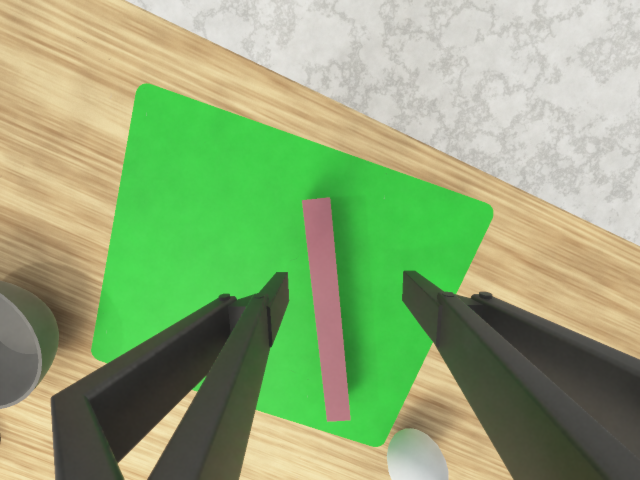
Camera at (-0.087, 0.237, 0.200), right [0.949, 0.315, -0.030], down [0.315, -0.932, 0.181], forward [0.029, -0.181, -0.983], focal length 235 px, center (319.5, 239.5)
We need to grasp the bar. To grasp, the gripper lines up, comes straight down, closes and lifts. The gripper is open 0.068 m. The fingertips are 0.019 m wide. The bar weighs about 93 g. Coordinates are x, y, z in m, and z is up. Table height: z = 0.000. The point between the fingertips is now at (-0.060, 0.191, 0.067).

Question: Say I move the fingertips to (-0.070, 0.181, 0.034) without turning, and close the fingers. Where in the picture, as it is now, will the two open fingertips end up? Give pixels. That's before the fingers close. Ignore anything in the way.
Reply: (278, 277) and (369, 276)

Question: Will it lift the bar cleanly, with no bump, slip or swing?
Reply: No

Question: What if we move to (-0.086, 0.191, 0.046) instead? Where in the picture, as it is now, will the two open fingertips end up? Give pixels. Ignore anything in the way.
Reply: (257, 263) and (356, 262)

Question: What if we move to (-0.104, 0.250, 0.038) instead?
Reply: (258, 170) and (360, 168)
